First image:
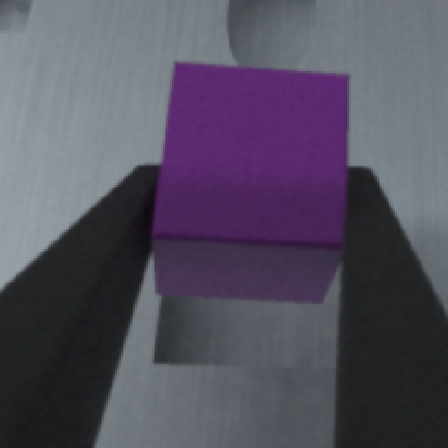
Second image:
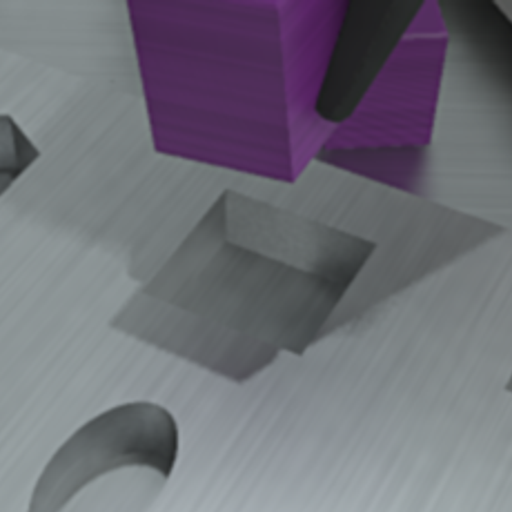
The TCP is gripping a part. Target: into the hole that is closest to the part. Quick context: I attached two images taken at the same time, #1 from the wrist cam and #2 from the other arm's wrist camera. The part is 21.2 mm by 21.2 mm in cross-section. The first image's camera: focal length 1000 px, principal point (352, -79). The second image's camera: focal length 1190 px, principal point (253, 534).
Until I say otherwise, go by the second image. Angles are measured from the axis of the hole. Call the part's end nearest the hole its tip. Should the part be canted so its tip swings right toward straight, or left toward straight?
Left
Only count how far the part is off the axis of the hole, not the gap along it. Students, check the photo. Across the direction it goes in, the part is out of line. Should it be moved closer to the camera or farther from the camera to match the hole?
Closer
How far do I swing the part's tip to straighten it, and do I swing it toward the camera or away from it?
3°, away from the camera
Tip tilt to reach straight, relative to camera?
3° away from the camera.
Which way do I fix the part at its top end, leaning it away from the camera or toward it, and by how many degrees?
Toward the camera, 3°
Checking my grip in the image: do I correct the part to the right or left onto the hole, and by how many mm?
Right, 1.0 mm
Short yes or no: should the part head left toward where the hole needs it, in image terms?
No
